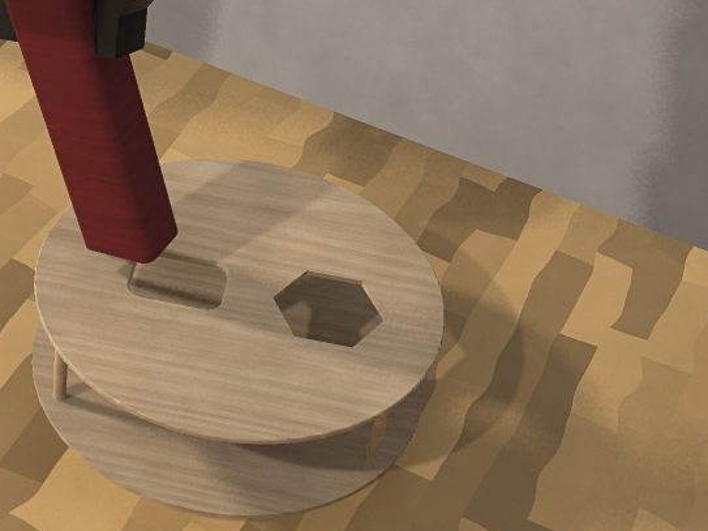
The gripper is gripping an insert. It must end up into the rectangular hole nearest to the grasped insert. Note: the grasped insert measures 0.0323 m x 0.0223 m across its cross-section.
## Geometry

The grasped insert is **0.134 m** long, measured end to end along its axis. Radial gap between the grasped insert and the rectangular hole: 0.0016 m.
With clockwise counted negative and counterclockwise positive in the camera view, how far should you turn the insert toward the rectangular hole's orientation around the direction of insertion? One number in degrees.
+22°
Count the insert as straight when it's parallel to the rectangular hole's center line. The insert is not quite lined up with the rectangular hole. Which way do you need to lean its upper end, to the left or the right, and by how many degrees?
To the right, 17°
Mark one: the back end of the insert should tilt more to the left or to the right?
right
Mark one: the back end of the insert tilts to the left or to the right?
left
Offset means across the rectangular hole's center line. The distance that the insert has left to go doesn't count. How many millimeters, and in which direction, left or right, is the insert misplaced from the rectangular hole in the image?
19.5 mm, left
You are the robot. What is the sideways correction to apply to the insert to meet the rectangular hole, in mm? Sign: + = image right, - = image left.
+19.5 mm
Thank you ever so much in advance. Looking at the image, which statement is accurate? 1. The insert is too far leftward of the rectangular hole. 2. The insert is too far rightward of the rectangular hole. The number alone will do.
1
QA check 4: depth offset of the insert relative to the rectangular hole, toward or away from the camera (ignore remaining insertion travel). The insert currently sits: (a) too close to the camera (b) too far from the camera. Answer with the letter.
b
